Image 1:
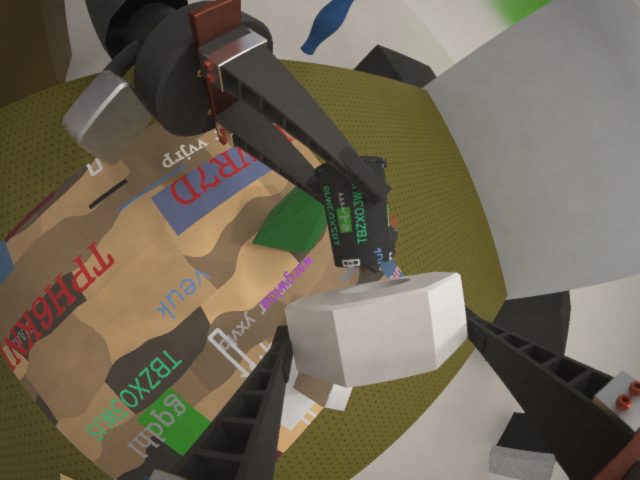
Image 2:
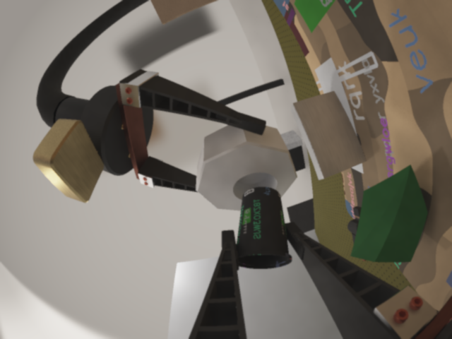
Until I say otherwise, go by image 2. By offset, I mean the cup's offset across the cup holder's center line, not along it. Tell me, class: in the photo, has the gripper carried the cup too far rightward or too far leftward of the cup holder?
It has carried it too far rightward.
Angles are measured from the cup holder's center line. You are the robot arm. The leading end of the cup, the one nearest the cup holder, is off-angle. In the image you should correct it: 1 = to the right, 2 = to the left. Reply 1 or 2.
2
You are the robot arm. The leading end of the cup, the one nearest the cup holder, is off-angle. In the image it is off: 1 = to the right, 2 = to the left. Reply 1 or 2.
1
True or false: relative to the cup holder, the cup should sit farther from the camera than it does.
True
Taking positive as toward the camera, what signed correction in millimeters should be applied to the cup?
-2 mm
